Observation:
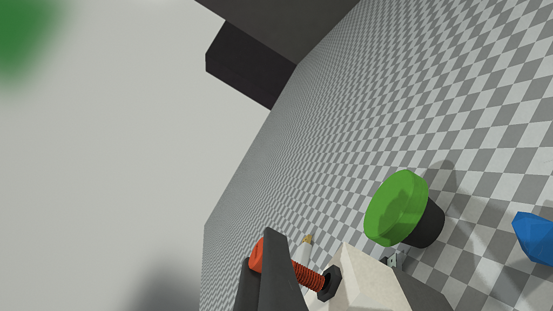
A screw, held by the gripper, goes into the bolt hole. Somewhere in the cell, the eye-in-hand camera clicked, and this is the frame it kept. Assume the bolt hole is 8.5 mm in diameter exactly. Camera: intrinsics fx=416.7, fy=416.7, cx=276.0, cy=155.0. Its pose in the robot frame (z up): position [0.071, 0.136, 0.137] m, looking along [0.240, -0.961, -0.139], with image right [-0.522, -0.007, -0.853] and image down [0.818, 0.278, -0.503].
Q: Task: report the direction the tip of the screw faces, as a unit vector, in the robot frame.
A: [0.00, -0.04, -1.00]

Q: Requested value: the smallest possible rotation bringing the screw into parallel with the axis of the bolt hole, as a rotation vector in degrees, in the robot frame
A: [3, 0, 0]

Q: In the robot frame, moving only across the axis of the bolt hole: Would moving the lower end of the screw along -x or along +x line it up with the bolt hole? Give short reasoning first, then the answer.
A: Move down in the image ≈ -2.3 mm, along [0.90, 0.44, 0.00]
Move farther from the camera ≈ 0.5 mm, along [0.44, -0.90, 0.00]
x: -2.3 × 0.9 + 0.5 × 0.44 = -1.8 mm
Final answer: -x

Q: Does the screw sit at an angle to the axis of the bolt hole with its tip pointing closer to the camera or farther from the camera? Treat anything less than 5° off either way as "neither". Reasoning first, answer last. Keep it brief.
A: If it were straight, the screw would be seen about 69° from end-on
It's seen about 66° from end-on
Its tail end leans 69 - 66 = 3° closer to the camera, so its tip points farther from the camera
Final answer: neither

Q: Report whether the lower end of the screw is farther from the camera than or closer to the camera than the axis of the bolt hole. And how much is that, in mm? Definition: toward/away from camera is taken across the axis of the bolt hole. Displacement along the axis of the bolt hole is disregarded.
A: Closer, 0.5 mm

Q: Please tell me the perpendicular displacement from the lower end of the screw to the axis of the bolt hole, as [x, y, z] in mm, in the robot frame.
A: [-1.8, -1.4, 0.0]
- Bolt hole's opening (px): (325,281)
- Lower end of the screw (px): (320,284)
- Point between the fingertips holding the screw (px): (264,248)
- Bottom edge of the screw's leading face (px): (316,292)
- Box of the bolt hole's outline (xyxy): [320, 272, 330, 290]
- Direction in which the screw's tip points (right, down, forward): [0.85, 0.49, 0.18]
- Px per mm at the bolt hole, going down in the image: 2.3
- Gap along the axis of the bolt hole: 1.9 mm
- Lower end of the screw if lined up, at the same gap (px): (322,279)
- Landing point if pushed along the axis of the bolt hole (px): (323,286)
